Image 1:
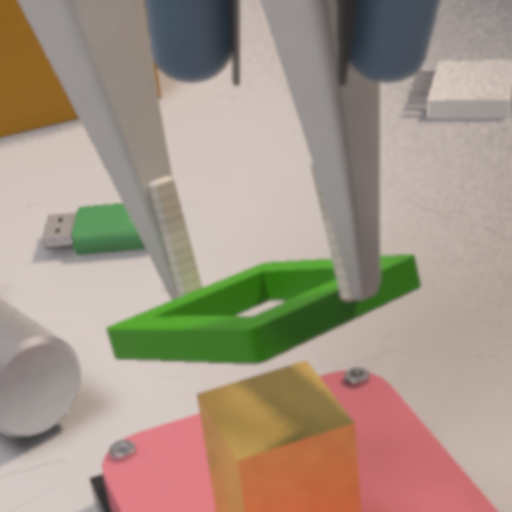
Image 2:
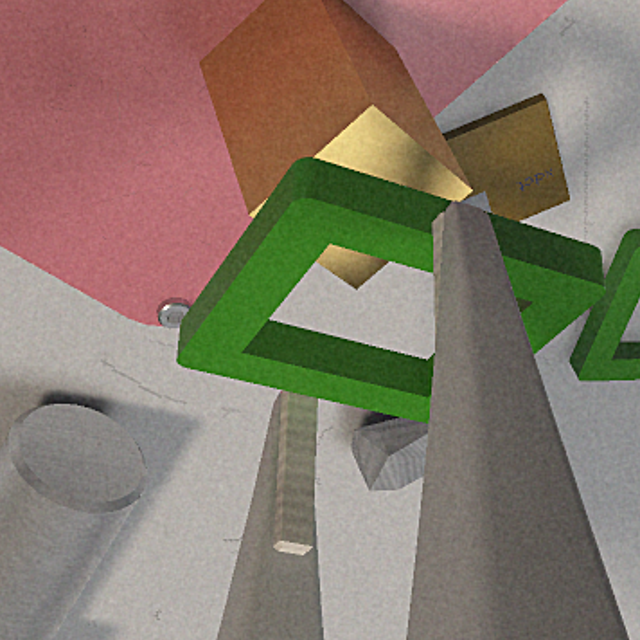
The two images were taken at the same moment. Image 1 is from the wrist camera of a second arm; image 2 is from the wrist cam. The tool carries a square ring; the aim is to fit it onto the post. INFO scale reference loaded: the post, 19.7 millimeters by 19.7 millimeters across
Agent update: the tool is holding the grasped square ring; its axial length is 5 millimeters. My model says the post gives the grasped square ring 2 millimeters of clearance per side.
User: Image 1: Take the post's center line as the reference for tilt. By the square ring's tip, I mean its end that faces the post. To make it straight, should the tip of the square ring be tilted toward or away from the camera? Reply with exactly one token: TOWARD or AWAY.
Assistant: AWAY
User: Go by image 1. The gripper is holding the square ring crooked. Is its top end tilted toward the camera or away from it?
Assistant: away
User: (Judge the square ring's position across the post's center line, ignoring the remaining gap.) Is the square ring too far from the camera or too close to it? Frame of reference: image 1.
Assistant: Too far from the camera, by 1.8 mm.
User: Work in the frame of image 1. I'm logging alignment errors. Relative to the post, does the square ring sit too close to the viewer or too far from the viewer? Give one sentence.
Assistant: It sits too far from the viewer.
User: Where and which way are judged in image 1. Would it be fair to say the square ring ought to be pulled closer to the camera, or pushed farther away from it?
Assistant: pulled
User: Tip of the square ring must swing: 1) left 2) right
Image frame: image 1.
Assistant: 1
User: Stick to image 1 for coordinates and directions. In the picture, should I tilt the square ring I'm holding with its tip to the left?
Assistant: Yes
